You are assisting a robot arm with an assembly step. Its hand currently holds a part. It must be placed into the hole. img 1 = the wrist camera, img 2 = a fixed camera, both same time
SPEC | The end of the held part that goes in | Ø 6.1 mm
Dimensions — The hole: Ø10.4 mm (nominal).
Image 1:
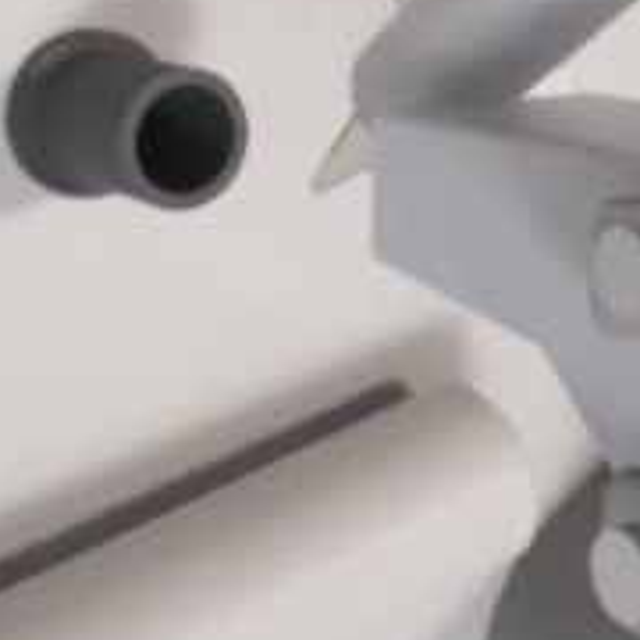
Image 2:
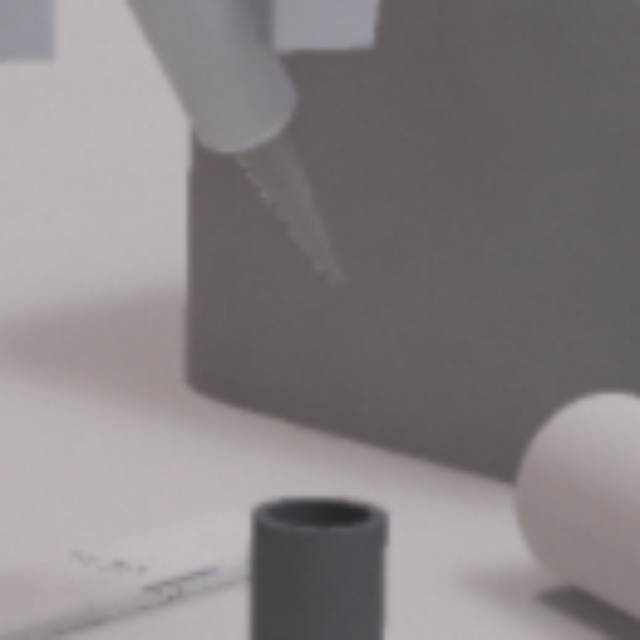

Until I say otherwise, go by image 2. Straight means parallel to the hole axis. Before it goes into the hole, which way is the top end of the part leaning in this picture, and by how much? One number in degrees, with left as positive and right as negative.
26°
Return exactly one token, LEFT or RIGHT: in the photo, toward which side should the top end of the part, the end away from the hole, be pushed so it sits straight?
RIGHT
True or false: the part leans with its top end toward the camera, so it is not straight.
True
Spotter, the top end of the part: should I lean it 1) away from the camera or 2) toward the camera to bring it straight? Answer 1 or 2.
1
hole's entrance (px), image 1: x=185, y=139
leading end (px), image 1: x=316, y=188
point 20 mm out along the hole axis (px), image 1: x=299, y=171
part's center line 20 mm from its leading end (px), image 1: x=417, y=92
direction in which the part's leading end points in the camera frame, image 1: [-0.46, 0.46, 0.76]
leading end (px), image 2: x=335, y=282
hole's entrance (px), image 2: x=319, y=513
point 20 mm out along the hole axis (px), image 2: x=324, y=314
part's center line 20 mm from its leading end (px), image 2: x=246, y=113
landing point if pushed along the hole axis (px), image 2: x=329, y=514
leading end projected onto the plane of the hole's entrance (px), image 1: x=182, y=149
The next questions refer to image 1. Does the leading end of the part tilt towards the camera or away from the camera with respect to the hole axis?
away
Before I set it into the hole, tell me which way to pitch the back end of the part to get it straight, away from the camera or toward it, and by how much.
Away from the camera by 18°
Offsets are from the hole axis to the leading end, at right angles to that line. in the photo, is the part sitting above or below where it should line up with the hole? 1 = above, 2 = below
2
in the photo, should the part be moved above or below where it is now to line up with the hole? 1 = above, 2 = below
1
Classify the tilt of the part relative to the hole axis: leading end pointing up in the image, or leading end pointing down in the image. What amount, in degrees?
25° down
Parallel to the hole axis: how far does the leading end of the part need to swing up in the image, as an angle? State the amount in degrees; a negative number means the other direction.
25
